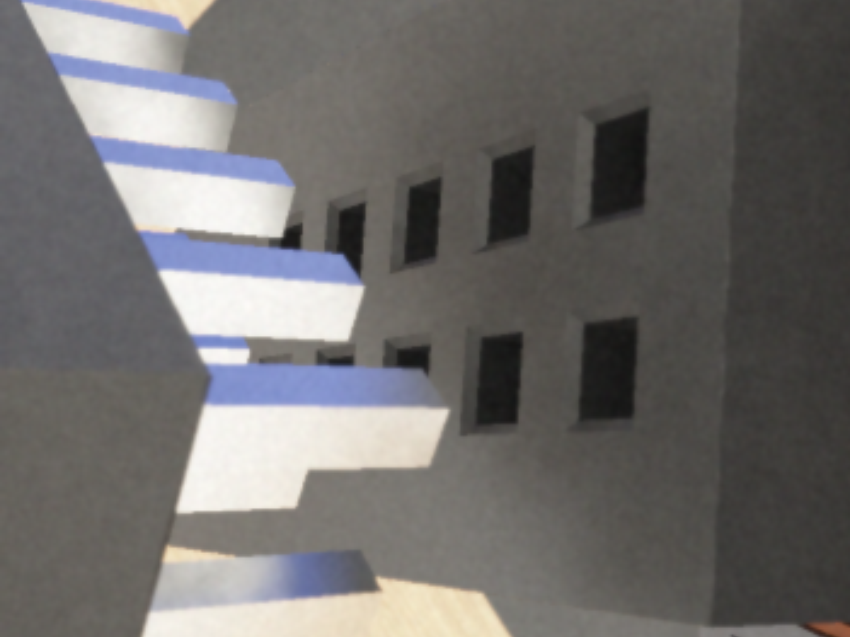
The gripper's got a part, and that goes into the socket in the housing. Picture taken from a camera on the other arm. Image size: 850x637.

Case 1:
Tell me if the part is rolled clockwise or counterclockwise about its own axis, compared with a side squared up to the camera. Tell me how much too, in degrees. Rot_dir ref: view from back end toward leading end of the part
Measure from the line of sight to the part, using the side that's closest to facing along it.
29 degrees clockwise
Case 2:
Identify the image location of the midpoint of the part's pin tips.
x=256, y=280
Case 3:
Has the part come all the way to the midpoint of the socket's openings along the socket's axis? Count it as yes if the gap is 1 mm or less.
No
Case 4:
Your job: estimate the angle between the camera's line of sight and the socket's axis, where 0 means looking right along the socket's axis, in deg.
64
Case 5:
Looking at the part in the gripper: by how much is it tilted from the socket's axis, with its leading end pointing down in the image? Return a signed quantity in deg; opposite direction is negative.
-4
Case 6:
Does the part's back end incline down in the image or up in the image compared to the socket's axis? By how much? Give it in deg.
4 degrees down
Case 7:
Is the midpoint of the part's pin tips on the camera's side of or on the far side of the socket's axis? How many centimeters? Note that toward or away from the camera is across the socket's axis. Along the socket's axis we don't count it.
0.04 cm to the camera's side
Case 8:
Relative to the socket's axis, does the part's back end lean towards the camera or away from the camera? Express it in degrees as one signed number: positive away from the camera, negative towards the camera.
-1
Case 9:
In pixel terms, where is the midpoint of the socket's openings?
x=409, y=301
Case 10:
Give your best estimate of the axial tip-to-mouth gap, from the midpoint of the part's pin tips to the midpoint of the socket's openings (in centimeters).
0.73
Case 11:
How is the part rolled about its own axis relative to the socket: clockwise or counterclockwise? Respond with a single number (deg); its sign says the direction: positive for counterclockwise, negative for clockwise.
-36
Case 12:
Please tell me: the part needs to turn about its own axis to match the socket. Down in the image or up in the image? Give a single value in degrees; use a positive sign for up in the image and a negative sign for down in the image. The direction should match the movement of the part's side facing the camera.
36
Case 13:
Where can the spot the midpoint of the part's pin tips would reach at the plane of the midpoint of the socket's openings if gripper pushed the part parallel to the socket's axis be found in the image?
x=413, y=303
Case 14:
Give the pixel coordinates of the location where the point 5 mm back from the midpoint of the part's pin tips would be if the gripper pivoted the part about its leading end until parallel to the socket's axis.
x=133, y=262
